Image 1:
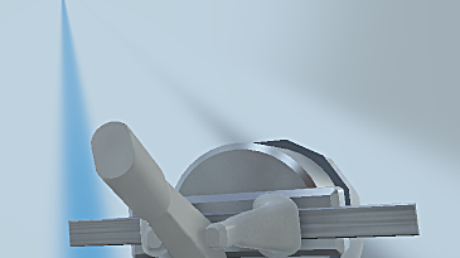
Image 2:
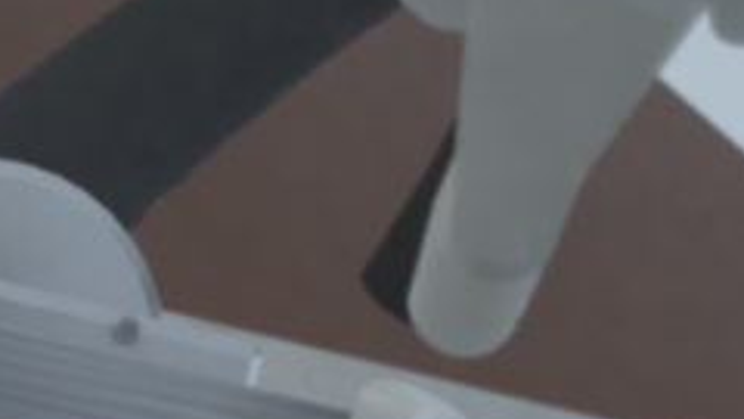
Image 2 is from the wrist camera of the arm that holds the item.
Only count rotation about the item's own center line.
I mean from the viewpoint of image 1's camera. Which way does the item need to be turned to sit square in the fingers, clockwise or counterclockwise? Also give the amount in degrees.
clockwise, 19°

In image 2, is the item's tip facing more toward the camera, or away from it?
away

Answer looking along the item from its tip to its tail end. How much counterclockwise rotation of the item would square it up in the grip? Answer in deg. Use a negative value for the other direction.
-19
